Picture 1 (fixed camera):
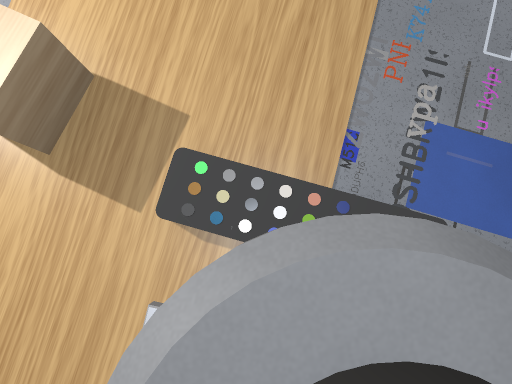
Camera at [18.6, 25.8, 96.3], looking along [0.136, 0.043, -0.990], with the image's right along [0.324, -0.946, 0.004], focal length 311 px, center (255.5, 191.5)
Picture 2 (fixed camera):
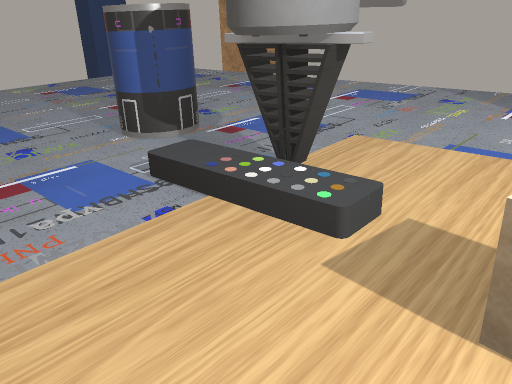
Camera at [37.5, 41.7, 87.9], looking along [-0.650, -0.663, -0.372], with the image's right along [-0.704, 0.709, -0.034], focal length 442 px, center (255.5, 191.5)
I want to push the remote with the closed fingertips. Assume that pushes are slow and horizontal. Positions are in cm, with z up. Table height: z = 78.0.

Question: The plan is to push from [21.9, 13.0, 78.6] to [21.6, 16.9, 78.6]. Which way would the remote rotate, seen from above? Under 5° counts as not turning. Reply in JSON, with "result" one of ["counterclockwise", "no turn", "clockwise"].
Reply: {"result": "no turn"}
